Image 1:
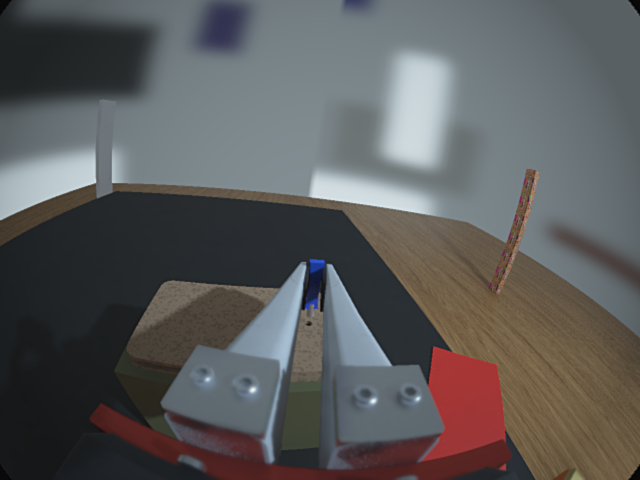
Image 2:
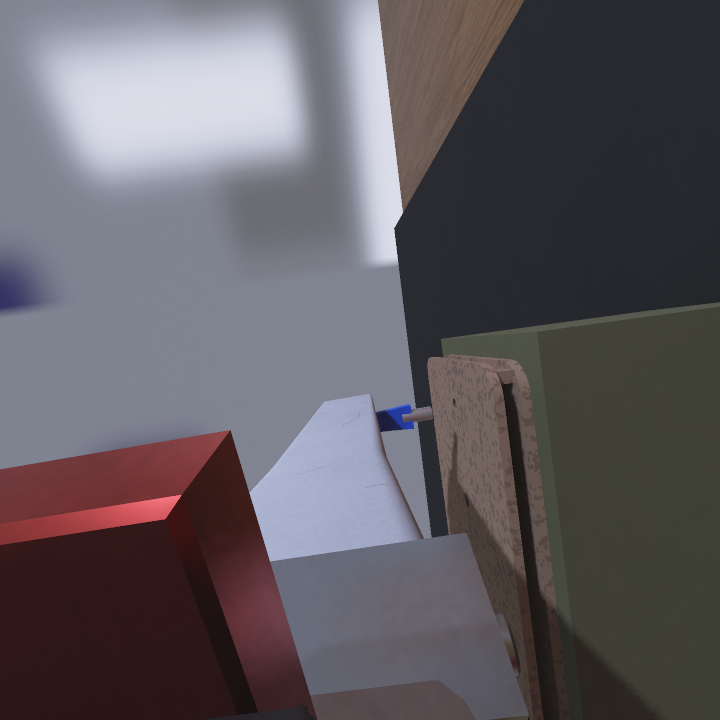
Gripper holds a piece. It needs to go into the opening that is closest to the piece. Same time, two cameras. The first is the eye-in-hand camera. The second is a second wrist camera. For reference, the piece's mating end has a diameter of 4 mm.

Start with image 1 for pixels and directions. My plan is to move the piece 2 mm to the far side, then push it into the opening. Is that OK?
Yes. It's already straight, so go ahead.
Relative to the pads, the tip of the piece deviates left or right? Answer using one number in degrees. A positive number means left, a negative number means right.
2
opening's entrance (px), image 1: (308,323)
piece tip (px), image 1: (309,315)
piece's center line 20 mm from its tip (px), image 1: (313,286)
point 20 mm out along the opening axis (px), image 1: (313,295)
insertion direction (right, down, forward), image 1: [-0.15, 0.93, 0.35]
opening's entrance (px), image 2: (454,405)
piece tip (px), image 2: (431,412)
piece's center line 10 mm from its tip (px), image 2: (399,418)
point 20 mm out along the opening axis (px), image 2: (391,414)
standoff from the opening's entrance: 8 mm
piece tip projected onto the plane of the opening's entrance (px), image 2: (456,409)
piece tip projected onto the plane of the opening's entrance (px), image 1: (308,325)
